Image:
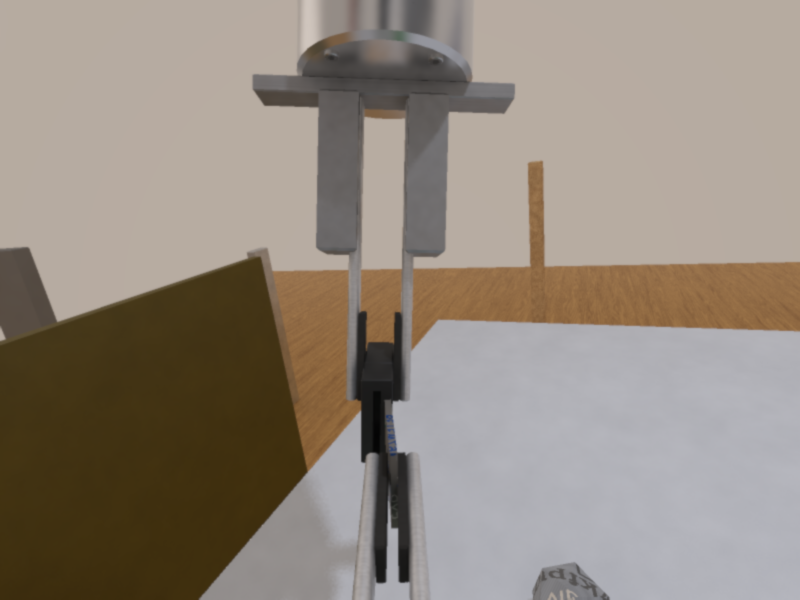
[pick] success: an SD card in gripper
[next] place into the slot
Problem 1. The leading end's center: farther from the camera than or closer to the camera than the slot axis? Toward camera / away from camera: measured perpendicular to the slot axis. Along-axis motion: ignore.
farther

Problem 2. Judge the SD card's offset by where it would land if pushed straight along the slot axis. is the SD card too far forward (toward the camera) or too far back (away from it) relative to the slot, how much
too far back, 2.6 mm

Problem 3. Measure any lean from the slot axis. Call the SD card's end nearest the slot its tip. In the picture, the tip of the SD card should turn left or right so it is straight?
right

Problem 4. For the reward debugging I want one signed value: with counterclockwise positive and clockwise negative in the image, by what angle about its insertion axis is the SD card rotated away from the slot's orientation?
2°

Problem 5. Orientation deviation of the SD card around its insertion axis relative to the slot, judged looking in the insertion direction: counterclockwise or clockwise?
counterclockwise

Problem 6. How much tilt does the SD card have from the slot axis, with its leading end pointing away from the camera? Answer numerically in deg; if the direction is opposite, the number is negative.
3

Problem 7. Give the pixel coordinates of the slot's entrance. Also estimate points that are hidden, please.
[376, 423]

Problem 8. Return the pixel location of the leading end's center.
[388, 431]

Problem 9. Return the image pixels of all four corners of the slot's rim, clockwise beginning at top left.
[373, 390], [380, 391], [379, 453], [372, 453]

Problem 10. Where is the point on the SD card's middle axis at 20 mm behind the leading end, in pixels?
[391, 465]

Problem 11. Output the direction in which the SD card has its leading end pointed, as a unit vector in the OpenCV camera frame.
[-0.08, -0.22, 0.97]

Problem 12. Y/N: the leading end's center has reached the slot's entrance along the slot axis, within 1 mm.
yes

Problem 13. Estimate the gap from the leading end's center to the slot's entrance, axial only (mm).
0.8

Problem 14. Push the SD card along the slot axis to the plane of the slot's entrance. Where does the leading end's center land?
[388, 430]
